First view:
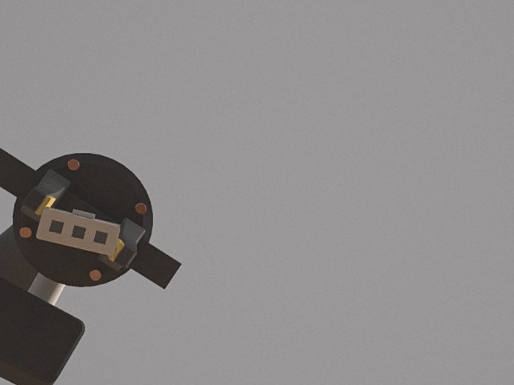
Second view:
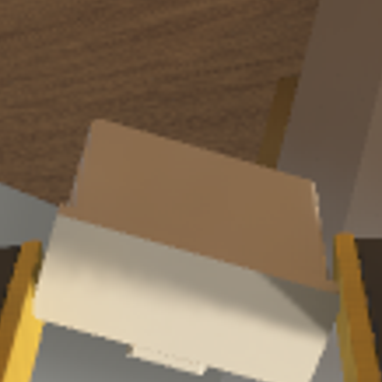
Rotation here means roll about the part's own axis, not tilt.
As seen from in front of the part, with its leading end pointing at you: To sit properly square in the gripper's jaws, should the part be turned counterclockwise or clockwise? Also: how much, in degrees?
19° clockwise

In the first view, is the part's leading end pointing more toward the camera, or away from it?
toward

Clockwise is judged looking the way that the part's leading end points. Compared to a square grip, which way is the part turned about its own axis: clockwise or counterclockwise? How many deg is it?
19° clockwise

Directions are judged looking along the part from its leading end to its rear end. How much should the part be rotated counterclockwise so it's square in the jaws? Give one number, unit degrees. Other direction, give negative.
-19

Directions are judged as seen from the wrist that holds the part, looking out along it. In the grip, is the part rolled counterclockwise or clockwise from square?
clockwise
